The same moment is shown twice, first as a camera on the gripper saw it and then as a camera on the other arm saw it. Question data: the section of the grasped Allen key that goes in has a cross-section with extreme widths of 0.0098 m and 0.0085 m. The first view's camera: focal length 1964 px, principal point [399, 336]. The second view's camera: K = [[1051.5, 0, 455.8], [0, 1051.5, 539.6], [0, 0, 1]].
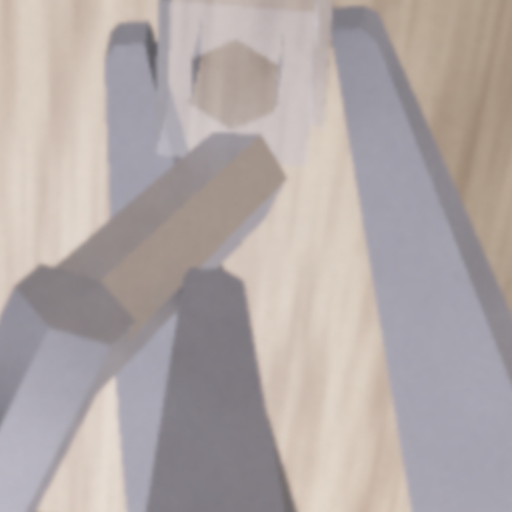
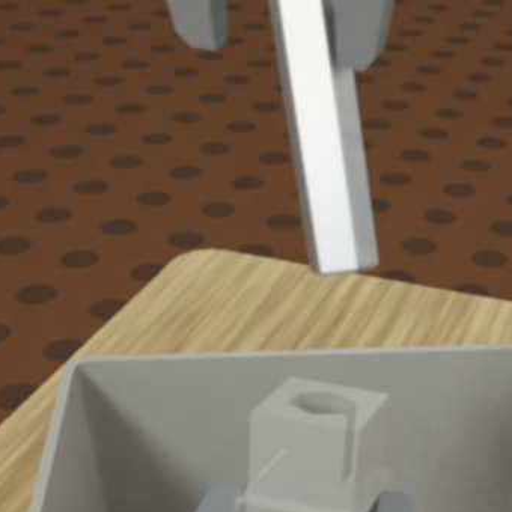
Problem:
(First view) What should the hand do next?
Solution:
Tilt the grasped Allen key's rear end 15.1 degrees to the right and 4.4 degrees further from the camera, pivoting on its tip. Turn it 22.6 degrees anticlockwise, as seen from its rear end. Shift the grasped Allen key 2.3 mm to the left. Then push it straight in.
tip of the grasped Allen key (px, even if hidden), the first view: [241, 173]
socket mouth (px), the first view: [234, 85]
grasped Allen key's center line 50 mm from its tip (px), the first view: [27, 375]
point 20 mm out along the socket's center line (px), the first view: [218, 165]
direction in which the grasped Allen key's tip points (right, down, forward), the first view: [0.24, -0.37, 0.90]
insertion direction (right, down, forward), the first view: [0.00, -0.50, 0.87]
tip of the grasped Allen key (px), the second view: [344, 272]
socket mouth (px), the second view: [322, 402]
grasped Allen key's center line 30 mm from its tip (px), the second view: [311, 39]
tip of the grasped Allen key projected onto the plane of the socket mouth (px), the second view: [336, 406]
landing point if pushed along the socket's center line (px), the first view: [255, 91]
